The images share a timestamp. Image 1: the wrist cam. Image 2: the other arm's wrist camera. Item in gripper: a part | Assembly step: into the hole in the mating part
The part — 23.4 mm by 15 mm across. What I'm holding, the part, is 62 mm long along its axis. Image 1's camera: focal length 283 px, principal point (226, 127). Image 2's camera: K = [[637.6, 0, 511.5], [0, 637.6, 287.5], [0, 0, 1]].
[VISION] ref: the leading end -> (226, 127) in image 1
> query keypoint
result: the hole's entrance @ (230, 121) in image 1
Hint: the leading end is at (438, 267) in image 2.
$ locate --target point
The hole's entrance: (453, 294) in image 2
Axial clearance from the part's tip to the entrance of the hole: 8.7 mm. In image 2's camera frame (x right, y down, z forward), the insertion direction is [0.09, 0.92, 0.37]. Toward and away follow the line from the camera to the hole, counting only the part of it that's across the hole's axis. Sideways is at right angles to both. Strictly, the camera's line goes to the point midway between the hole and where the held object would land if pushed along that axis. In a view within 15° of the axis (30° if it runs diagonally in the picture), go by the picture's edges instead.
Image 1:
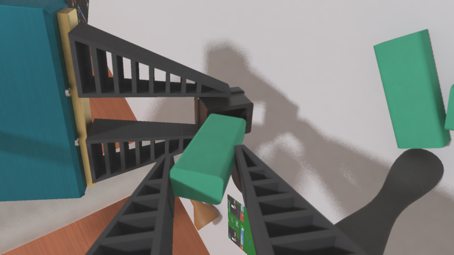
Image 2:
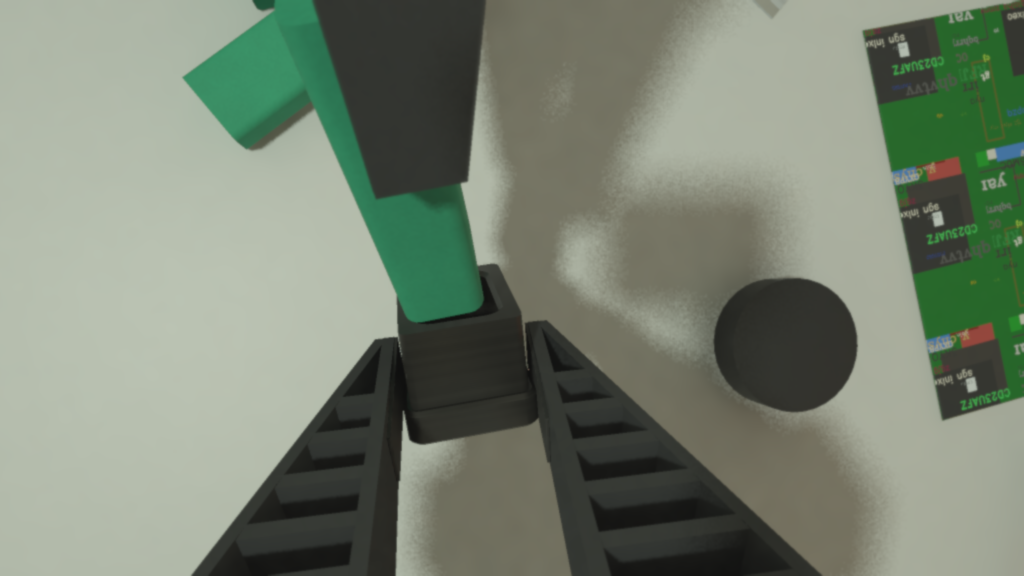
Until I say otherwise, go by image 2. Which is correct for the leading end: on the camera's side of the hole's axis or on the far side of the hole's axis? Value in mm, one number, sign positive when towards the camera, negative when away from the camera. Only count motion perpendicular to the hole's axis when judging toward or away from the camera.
6.1
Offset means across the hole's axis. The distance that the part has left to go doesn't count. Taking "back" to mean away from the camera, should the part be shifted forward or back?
back
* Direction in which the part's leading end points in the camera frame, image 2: [0.09, 0.55, 0.83]
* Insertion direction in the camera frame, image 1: [-0.37, -0.51, 0.78]
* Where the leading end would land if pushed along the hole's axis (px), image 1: (221, 120)
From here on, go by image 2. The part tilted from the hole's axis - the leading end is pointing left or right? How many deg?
Right, 5°
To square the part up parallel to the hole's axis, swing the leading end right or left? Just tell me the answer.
Left
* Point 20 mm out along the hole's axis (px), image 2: (440, 202)
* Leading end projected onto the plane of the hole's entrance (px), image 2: (444, 307)
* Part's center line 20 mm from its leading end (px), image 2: (417, 199)
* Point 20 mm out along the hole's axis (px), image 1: (242, 138)
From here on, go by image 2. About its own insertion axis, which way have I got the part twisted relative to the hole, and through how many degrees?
Clockwise, through 3 degrees.
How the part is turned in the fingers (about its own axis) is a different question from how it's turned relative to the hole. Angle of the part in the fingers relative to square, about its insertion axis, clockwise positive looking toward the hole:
+10°
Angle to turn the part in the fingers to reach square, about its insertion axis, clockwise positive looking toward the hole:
-10°
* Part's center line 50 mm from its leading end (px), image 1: (203, 171)
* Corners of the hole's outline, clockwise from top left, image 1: (212, 113), (248, 108), (246, 129), (212, 135)
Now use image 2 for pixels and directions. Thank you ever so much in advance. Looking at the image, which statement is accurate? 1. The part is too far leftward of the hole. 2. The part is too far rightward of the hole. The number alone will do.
1
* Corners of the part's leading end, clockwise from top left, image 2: (396, 228), (468, 214), (485, 309), (406, 324)
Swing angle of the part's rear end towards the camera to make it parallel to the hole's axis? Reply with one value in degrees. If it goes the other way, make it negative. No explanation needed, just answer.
-34
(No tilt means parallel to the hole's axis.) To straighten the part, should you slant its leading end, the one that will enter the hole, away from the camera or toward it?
toward
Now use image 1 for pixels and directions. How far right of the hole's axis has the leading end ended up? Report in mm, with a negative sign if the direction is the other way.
-3.8
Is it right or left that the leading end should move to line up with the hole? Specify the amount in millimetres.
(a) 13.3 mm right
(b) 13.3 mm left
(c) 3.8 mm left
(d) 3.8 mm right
d
